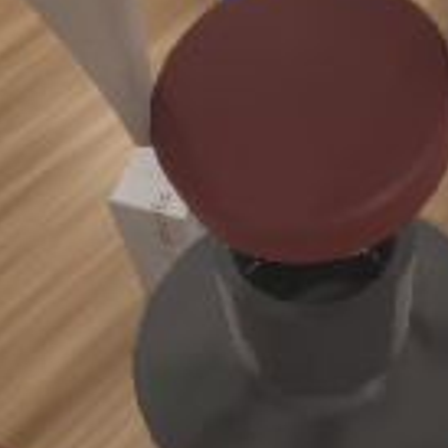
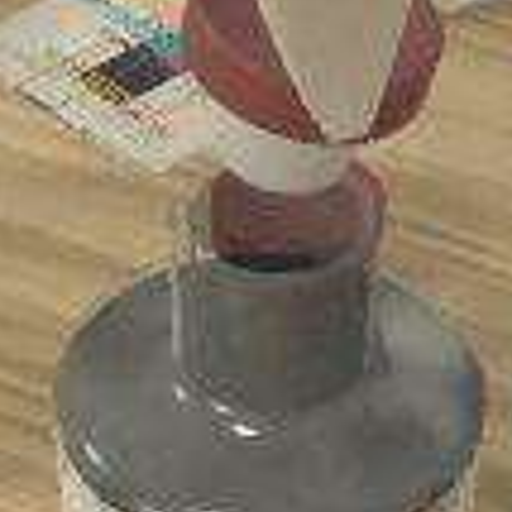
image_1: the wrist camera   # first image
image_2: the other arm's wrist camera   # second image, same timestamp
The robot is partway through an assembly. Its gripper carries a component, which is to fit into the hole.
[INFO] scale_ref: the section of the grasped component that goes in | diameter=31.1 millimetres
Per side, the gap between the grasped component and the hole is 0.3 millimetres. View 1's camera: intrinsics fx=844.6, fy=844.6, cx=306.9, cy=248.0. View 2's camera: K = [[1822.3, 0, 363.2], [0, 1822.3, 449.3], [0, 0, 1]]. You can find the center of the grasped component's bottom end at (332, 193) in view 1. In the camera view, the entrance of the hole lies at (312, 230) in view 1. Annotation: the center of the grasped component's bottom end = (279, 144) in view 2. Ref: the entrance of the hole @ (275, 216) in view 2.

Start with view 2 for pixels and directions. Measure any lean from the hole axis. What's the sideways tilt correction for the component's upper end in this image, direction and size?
Left, 11°
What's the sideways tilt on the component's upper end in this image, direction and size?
Right, 11°
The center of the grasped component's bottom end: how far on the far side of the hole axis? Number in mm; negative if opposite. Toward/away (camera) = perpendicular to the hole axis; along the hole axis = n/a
4.3
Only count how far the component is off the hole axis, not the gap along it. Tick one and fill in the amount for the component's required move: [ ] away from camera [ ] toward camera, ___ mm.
Toward camera, 4.3 mm
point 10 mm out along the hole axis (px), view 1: (309, 197)
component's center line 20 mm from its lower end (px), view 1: (311, 132)
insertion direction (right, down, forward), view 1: [0.05, 0.56, 0.83]
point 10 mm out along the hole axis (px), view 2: (276, 172)
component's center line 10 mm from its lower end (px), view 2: (291, 102)
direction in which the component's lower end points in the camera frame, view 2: [-0.25, 0.60, 0.76]
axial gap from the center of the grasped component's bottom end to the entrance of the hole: 12.9 mm
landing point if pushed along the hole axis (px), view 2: (278, 201)
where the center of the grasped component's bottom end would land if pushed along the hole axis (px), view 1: (334, 236)
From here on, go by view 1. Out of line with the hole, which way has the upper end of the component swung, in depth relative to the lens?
Toward the lens
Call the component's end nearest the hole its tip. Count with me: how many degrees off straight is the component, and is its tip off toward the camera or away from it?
9 degrees, away from the camera.
